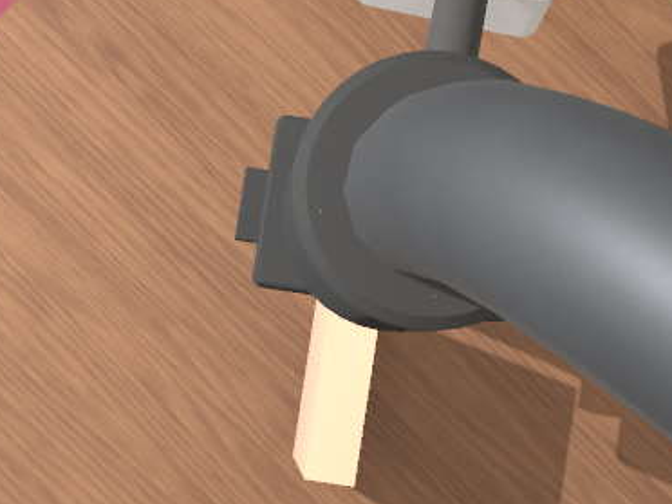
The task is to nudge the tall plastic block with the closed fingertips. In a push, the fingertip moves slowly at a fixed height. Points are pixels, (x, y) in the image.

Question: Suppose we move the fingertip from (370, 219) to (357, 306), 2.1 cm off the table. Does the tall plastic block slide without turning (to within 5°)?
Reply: Yes
